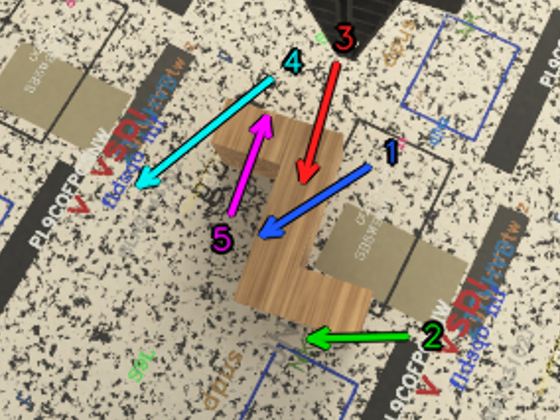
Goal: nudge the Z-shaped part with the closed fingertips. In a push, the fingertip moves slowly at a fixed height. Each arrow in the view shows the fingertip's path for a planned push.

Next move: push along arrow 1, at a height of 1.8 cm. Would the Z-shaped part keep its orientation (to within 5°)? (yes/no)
no
